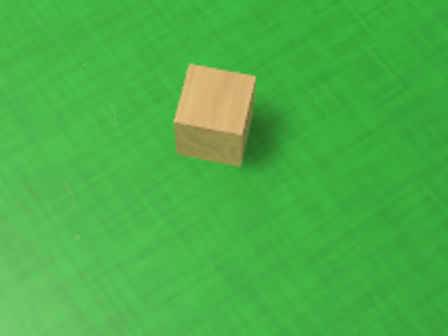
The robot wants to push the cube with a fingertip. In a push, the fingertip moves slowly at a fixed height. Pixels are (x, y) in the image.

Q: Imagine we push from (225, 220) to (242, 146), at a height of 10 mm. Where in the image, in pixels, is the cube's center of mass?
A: (215, 116)

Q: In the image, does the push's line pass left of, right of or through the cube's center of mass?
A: Right of it

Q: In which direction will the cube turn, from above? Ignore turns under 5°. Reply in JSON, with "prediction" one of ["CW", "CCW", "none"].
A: {"prediction": "CCW"}
